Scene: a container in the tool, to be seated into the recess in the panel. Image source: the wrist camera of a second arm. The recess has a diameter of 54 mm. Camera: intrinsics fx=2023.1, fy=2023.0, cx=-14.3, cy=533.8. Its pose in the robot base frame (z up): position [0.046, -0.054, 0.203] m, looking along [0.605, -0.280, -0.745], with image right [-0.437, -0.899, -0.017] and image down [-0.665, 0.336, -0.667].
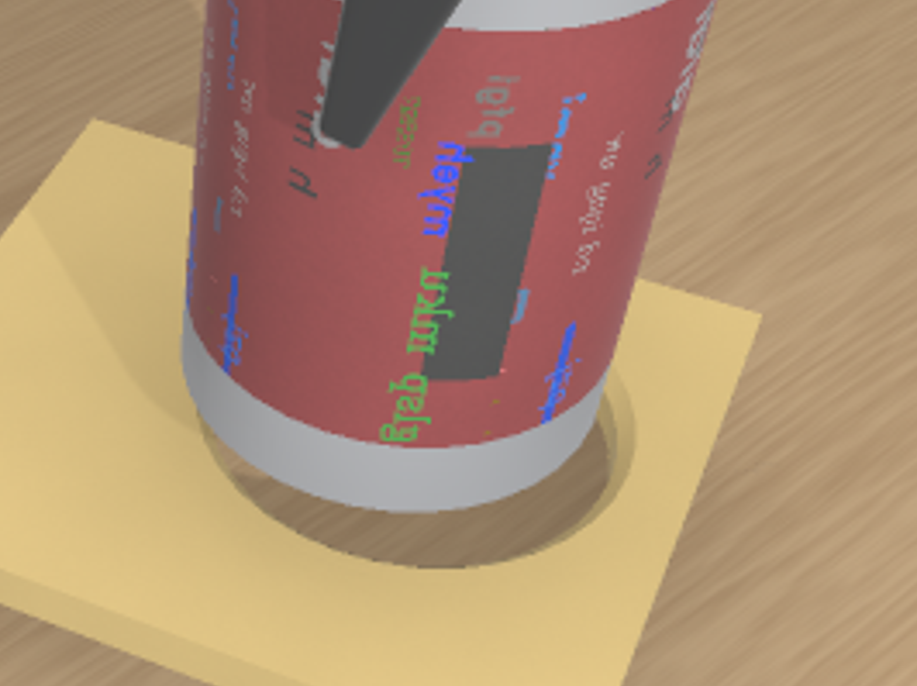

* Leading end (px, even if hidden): (386, 370)
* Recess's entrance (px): (413, 404)
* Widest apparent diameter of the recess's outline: 411 px
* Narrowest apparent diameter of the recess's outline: 279 px
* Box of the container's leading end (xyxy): [196, 247, 580, 510]
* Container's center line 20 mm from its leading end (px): (408, 250)
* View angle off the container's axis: 47 degrees
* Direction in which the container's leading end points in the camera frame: [0.02, 0.67, 0.74]
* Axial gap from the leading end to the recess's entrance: 10.4 mm
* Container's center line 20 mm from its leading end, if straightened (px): (408, 250)
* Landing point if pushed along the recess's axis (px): (376, 427)
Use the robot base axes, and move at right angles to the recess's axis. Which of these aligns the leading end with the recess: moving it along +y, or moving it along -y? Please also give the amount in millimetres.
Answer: 6.8 mm -y
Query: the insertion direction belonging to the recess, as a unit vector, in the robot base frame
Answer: [0.00, 0.00, -1.00]
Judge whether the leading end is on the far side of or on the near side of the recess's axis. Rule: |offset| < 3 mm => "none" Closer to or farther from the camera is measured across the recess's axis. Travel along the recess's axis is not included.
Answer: Near side
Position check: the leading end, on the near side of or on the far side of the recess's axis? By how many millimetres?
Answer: 5.6 mm to the near side
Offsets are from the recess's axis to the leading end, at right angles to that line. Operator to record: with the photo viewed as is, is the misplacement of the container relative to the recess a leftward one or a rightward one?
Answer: Leftward
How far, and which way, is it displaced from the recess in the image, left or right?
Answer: 4.2 mm left
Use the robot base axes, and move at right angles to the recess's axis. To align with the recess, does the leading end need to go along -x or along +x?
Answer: +x
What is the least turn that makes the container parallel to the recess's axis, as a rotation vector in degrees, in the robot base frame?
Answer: [0, 0, 0]
